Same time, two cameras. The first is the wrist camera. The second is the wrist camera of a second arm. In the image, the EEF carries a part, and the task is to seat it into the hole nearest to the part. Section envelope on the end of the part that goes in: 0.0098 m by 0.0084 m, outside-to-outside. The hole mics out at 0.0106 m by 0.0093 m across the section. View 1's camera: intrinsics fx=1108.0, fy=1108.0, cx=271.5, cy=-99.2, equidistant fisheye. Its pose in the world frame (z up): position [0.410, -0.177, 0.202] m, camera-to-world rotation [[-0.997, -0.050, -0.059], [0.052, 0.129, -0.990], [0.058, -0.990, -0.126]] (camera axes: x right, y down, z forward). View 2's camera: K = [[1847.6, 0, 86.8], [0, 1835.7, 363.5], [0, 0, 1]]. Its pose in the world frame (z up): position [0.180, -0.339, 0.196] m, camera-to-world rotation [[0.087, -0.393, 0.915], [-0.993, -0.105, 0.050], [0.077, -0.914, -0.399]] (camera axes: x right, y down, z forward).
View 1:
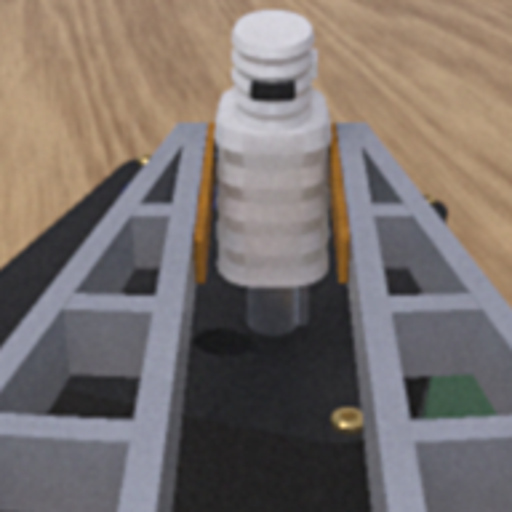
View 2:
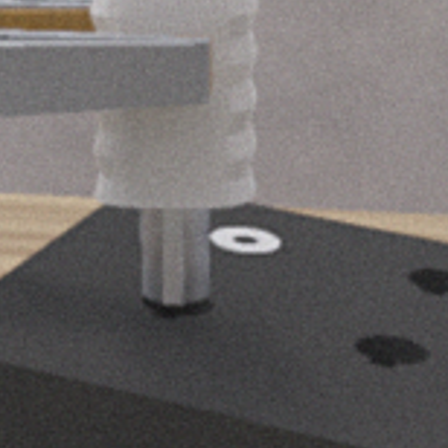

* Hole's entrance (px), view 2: [178, 302]
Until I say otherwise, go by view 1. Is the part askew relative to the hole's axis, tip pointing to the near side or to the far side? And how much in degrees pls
Far side, 6°
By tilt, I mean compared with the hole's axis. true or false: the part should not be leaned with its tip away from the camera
true
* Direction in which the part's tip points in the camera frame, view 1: [0.00, 0.97, 0.23]
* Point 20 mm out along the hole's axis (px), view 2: [193, 155]
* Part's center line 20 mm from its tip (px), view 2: [175, 136]
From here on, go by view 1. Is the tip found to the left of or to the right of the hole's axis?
Right
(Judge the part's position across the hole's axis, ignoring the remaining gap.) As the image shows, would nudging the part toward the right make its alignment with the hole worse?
Yes
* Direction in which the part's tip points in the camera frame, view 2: [0.02, 0.94, 0.33]
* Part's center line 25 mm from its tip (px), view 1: [273, 188]
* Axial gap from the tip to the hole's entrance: 0.43 cm
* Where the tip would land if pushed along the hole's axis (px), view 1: [271, 343]
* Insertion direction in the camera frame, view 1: [-0.06, 0.99, 0.13]
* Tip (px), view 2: [176, 293]
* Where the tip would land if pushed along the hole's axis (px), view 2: [172, 324]
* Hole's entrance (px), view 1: [222, 341]
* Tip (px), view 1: [272, 321]
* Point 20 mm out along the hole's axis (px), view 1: [228, 232]
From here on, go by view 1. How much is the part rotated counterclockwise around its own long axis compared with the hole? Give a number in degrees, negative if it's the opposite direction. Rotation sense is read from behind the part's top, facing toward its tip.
15
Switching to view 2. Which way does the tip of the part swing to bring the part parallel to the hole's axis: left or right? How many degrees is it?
Left, 6°
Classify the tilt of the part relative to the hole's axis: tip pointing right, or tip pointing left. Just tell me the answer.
Right
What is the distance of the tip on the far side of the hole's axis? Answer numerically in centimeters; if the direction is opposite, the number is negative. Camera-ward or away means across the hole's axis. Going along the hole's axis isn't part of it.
-0.80
